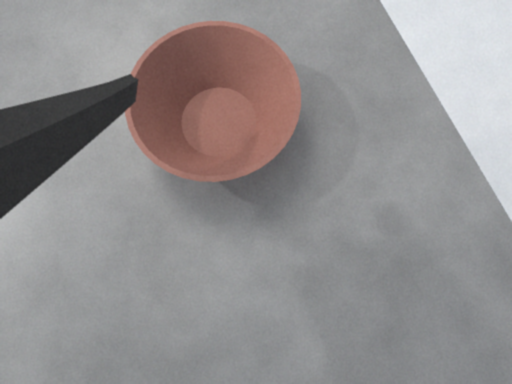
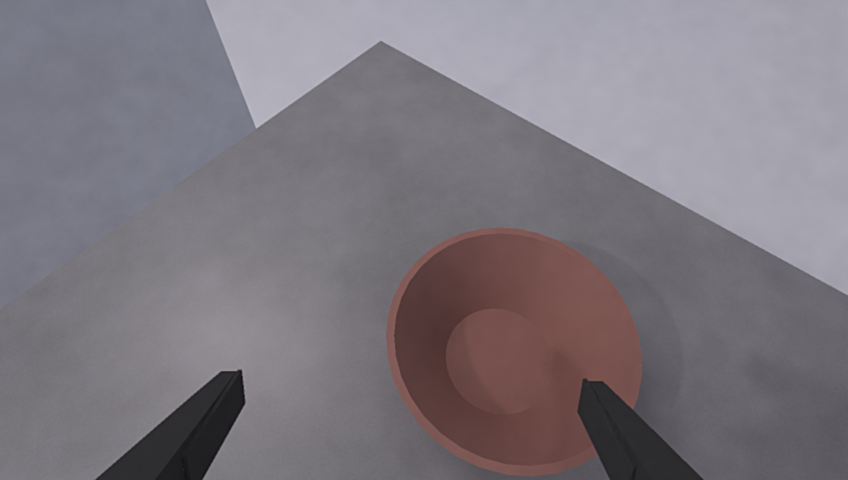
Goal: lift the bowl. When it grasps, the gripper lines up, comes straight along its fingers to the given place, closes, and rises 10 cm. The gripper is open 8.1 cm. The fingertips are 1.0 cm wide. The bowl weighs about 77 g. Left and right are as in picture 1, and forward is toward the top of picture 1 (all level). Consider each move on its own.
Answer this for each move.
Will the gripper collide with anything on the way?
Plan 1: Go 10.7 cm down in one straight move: Yes.
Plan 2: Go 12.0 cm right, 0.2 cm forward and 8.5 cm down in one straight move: No.
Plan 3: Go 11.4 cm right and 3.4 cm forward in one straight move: No.
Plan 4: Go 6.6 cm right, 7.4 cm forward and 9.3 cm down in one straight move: Yes.
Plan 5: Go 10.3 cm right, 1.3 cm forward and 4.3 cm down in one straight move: No.
